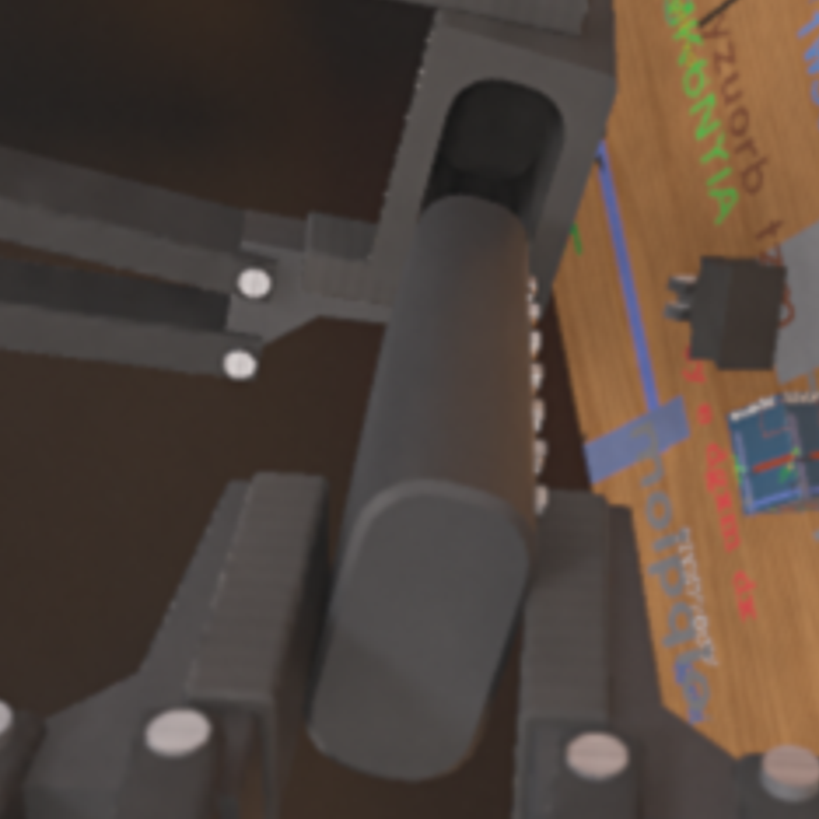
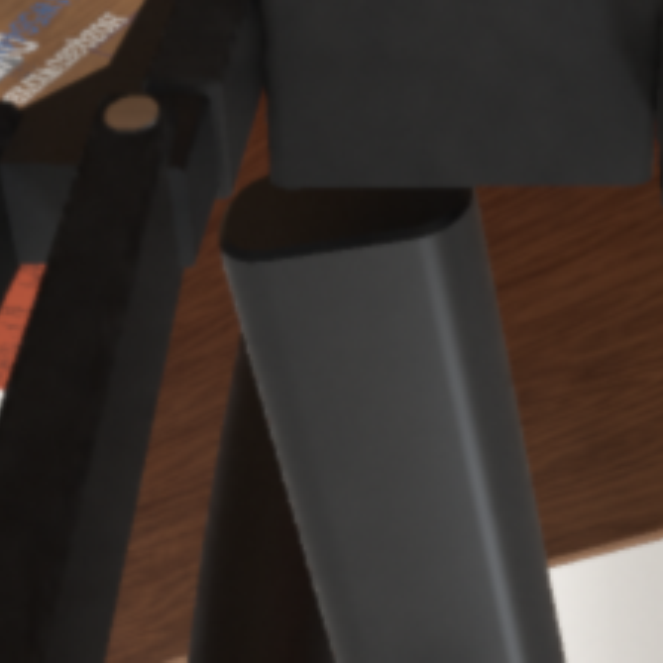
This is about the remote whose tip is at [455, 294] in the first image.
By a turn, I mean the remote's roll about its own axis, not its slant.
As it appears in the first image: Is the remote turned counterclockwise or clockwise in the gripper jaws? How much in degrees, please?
clockwise, 14°
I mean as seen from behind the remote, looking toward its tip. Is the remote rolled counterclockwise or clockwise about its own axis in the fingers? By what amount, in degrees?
clockwise, 14°
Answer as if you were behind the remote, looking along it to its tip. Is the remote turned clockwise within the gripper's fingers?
yes
